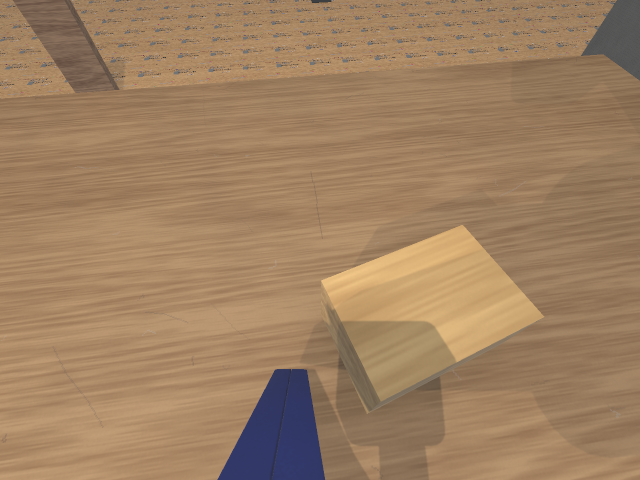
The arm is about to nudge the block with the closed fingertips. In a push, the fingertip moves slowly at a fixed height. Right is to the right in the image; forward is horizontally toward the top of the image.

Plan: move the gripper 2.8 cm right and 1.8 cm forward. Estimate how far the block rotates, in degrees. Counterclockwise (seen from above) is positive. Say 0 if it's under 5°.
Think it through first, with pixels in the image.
The push goes from (291, 377) to (369, 325).
In the image, it goes mostly right.
The center of mass is at (416, 315). Projected to the push's height, it's at (413, 320).
The push's line passes above the center of mass.
Pushing right, above the center of mass, turns it clockwise.
Answer: -7
